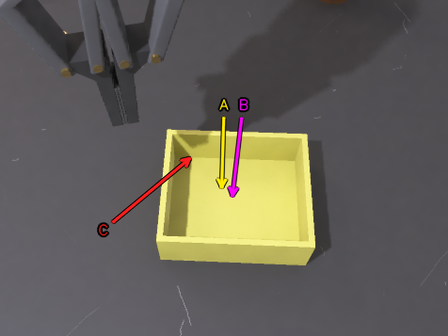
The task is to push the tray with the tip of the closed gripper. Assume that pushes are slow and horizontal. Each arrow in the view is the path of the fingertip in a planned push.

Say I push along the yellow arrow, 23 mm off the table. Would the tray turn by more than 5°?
Yes.
